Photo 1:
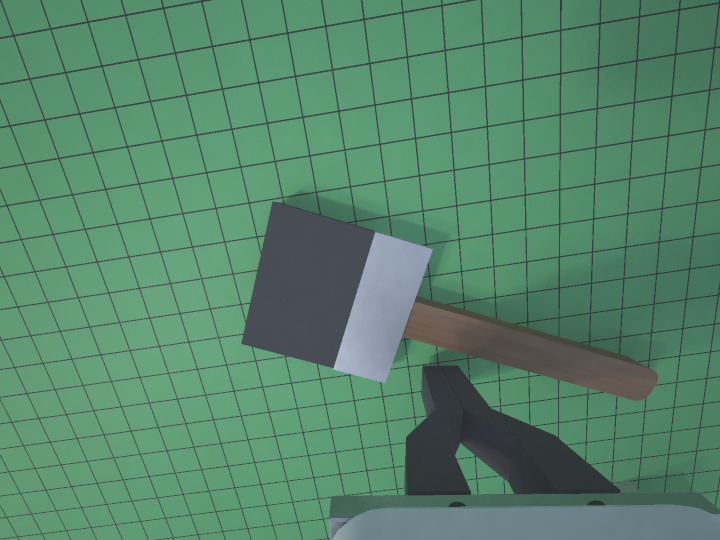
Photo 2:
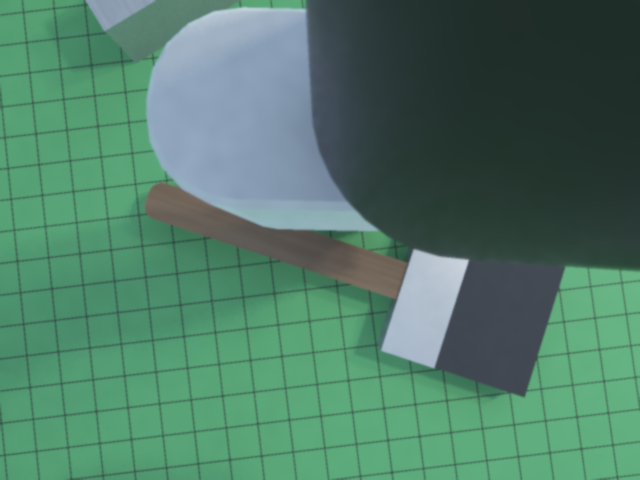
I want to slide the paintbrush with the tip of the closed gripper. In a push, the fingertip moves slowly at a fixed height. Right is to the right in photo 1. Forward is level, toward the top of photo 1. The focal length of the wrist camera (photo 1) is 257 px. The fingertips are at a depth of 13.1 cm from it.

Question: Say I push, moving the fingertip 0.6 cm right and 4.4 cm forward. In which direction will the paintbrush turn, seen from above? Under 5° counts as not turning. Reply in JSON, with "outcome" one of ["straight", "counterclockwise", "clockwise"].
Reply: {"outcome": "counterclockwise"}
